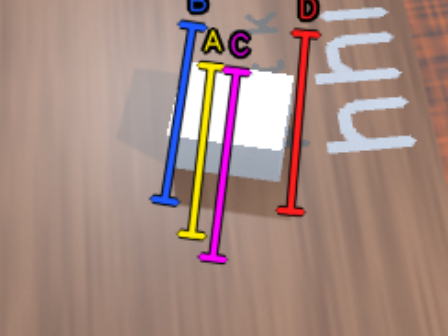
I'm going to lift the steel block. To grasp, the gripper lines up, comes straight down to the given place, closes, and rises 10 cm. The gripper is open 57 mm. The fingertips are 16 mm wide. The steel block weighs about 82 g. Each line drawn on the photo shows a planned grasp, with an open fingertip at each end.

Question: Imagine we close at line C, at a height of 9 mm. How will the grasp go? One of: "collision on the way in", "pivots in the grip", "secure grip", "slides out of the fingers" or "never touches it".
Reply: secure grip
